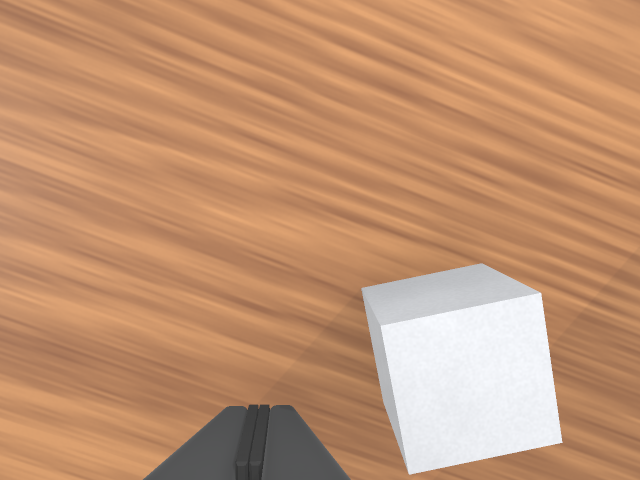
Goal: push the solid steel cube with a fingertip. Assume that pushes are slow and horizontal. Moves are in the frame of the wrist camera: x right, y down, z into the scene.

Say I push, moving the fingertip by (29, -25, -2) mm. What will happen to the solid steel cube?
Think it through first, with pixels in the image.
The push goes from (260, 440) to (393, 330).
In the image, it goes mostly right.
The center of mass is at (449, 356).
The push's line passes above the center of mass.
Pushing right, above the center of mass, turns it clockwise.
Answer: It slides, and turns clockwise by about 15° (seen from above).

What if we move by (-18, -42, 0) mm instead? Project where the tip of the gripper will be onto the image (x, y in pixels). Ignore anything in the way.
(180, 252)

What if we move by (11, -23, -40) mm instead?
(303, 392)
